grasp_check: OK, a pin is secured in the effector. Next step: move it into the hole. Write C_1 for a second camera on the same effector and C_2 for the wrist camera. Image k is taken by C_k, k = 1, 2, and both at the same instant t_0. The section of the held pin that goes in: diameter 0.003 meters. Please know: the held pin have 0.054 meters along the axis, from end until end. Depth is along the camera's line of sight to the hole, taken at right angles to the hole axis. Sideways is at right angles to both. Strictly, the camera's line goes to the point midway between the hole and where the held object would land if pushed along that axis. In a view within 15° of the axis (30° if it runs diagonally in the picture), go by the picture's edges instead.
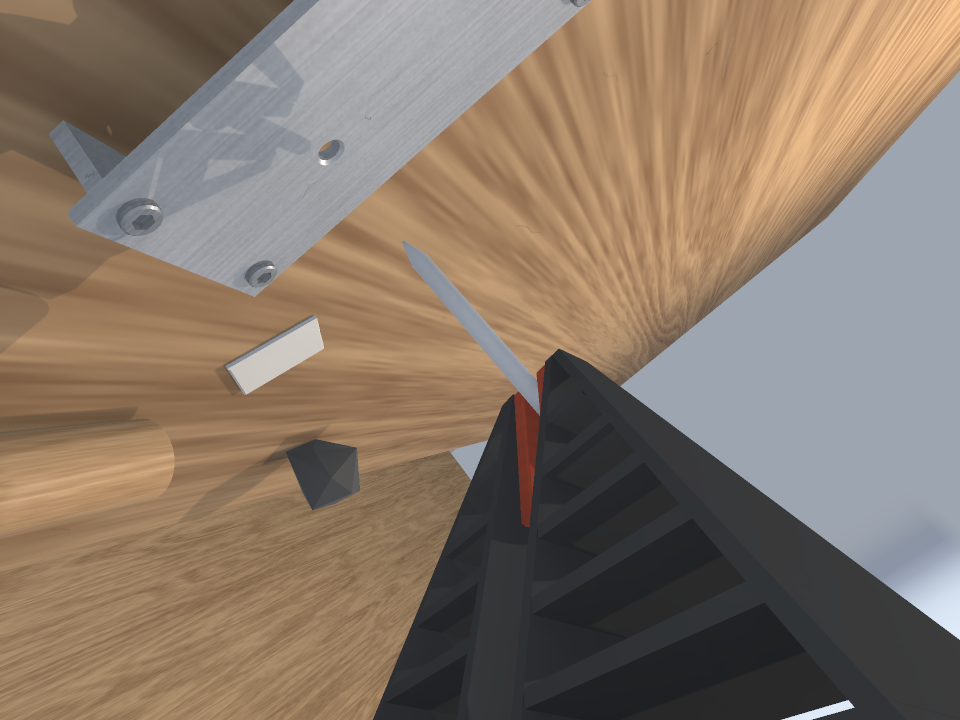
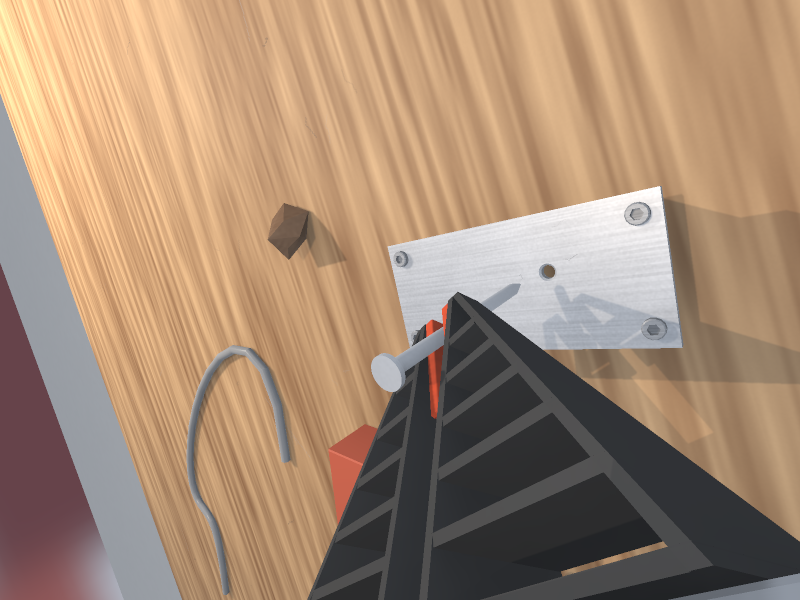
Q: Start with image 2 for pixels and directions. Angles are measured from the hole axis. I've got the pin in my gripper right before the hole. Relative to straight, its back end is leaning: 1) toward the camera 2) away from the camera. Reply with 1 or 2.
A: 2
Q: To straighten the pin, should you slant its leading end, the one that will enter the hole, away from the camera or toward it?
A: away
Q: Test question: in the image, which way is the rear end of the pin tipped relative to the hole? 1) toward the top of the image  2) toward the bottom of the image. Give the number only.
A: 2
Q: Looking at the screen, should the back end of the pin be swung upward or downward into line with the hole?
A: upward
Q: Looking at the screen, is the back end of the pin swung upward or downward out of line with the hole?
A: downward
